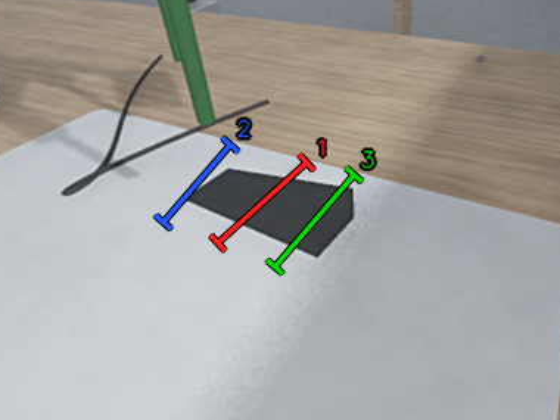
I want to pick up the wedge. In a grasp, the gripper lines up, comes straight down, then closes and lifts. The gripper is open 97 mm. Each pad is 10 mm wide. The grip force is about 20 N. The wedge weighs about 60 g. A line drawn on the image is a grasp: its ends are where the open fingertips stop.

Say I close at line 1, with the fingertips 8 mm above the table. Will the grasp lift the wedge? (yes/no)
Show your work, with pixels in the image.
Open fingertips: [217, 243] and [306, 162]
Way in: clear.
The fingers overlap it by 7 mm from their tips.
Width at the pads: 42 mm
Once gripped, the pads press on it about 5° from head-on.
Weight: about 60 g
Center of mass: [282, 206], 15 mm horizontally from the middle of where it's gripped
The pads can hold that.
Answer: yes
